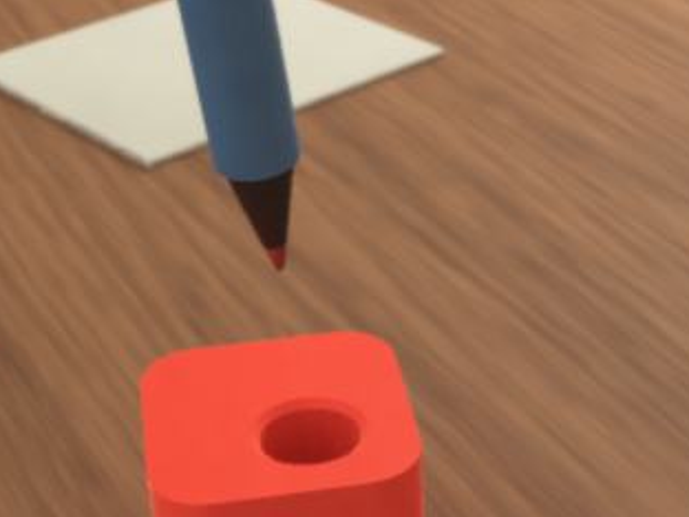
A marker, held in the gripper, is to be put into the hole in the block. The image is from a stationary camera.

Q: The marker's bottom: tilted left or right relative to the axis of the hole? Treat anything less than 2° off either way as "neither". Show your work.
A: Bottom at [279, 269]
30 mm back along its center line: [242, 85]
If it were straight, that would be at [262, 75]
The difference has a component of 20.1 px left
At about 7.48 px/mm, that's 20.1 / 7.48 = 2.7 mm
Its back end leans asin(2.7 / 30) = 5° that way, so its bottom points right
Answer: right

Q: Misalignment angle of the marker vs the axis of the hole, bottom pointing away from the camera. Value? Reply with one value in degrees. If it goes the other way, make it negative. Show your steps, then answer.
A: Bottom at [279, 269]
30 mm back along its center line: [242, 85]
If it were straight, that would be at [262, 75]
The difference has a component of 6.9 px closer to the camera
At about 2.93 px/mm, that's 6.9 / 2.93 = 2.4 mm
Its back end leans asin(2.4 / 30) = 5° that way, so its bottom points farther from the camera
Answer: 5

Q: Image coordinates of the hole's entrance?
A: [309, 430]

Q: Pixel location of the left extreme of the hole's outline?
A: [258, 435]

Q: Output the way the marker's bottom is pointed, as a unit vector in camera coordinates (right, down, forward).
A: [0.09, 0.78, 0.62]

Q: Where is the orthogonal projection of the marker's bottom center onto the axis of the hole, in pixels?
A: [295, 268]

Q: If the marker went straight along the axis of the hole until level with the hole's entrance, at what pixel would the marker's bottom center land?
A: [294, 431]
